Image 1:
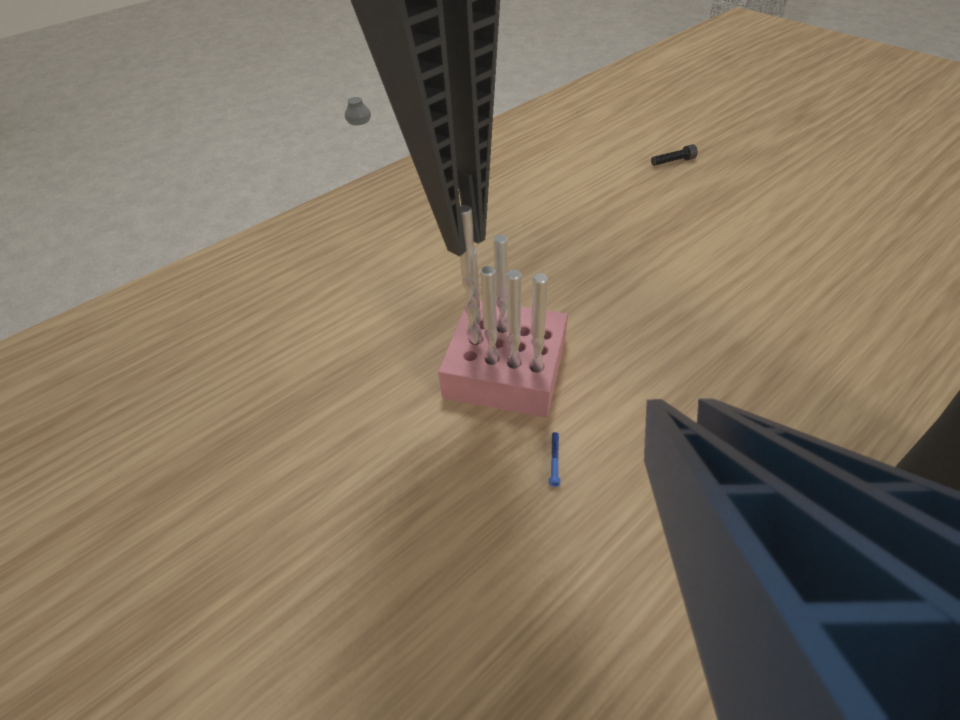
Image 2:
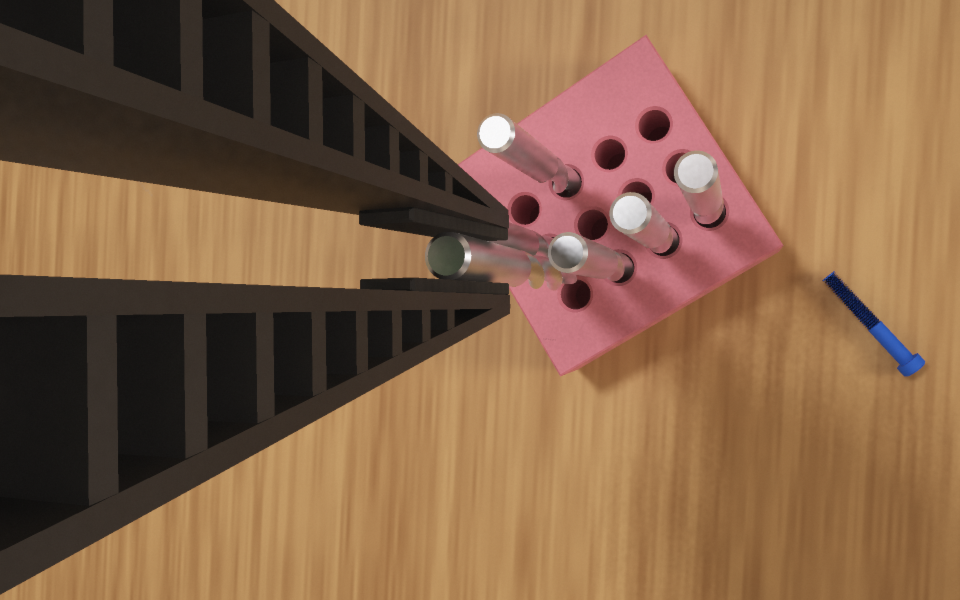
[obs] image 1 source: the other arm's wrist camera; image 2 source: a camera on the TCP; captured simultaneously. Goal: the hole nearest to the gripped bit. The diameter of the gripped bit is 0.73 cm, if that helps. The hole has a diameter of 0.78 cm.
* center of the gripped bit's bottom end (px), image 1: x=472, y=339
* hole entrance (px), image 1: x=470, y=355
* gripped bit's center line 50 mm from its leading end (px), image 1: x=468, y=271
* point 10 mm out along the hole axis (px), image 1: x=469, y=343
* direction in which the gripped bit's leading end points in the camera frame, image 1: [0.04, 0.66, 0.75]
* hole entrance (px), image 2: x=575, y=294
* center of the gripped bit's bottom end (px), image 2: x=563, y=276
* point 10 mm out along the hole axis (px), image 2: x=567, y=293
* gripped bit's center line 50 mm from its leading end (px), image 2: x=510, y=267
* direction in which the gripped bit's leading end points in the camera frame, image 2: [0.29, 0.01, 0.96]
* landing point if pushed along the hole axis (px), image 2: x=569, y=277
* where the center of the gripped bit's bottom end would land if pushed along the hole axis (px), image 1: x=473, y=349
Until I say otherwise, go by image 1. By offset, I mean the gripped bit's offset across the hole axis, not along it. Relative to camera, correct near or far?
Near
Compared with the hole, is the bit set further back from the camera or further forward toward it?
Further back
